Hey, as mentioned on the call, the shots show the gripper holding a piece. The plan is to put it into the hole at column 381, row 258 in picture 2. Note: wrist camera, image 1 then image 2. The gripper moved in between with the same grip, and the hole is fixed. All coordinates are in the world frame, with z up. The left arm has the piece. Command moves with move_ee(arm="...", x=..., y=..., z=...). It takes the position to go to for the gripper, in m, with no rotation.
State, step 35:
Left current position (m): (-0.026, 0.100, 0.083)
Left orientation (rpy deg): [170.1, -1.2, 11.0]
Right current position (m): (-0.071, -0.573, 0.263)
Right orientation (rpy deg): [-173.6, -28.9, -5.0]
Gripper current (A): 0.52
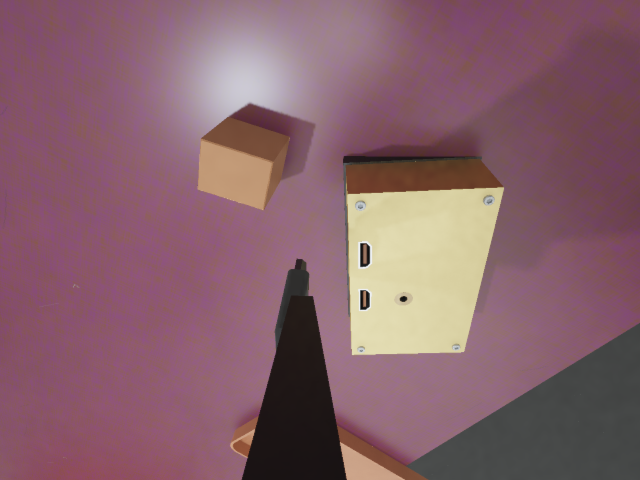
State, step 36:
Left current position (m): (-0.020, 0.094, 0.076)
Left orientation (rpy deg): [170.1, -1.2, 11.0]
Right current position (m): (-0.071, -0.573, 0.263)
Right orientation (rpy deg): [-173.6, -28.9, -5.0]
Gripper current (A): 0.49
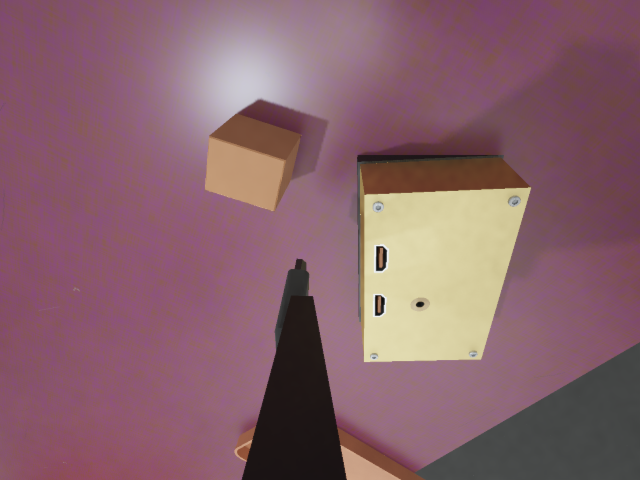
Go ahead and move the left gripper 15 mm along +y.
move_ee(arm="left", x=-0.020, y=0.109, z=0.076)
